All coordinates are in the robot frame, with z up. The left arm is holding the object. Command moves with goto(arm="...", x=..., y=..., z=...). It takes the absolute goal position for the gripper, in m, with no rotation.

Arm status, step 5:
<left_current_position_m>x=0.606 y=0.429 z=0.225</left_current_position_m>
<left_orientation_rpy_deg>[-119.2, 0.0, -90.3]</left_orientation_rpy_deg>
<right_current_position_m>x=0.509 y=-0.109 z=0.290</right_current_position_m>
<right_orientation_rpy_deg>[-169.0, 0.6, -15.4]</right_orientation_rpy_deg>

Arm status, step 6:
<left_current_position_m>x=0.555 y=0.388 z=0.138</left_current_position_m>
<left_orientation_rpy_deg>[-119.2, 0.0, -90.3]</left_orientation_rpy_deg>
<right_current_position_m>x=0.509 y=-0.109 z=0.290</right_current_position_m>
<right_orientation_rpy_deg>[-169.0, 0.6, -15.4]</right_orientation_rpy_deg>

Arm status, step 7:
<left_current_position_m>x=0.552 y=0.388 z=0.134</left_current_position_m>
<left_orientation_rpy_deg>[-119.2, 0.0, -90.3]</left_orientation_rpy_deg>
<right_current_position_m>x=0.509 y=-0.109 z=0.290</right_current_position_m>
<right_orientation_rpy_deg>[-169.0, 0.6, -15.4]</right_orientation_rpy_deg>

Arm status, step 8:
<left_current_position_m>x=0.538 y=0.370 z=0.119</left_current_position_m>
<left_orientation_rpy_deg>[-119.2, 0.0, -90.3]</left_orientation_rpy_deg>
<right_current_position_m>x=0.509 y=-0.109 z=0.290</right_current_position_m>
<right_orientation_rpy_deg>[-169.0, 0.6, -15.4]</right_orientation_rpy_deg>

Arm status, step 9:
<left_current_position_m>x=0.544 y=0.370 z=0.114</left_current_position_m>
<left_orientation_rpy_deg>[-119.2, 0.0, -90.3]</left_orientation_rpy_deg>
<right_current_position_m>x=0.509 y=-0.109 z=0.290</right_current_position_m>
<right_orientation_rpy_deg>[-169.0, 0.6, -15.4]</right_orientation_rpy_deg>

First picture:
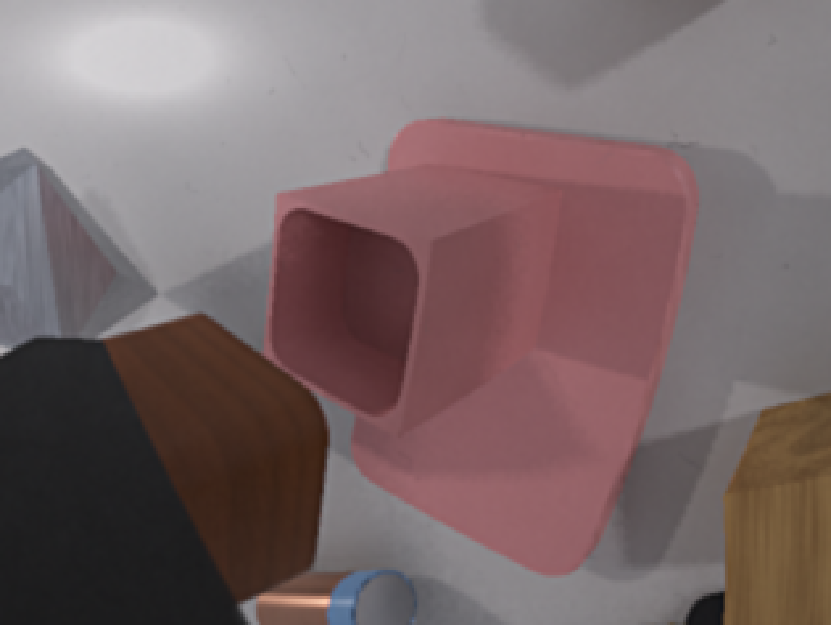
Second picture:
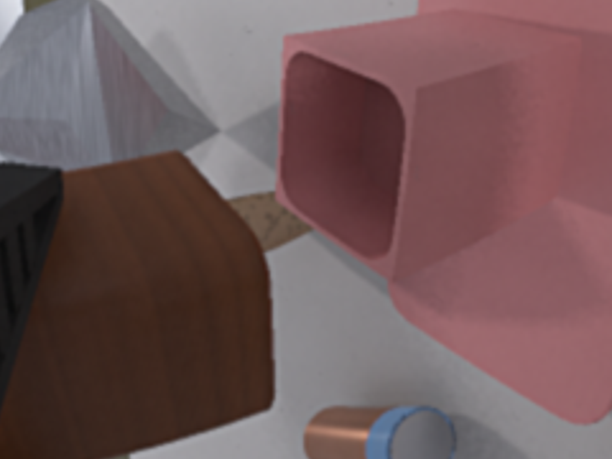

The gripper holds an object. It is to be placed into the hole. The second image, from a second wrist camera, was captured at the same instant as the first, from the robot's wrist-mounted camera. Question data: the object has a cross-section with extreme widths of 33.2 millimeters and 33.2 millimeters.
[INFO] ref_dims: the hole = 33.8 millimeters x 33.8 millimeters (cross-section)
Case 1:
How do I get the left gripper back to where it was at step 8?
goto(arm="left", x=0.538, y=0.370, z=0.119)

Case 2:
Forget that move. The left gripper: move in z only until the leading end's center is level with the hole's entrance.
goto(arm="left", x=0.544, y=0.370, z=0.083)
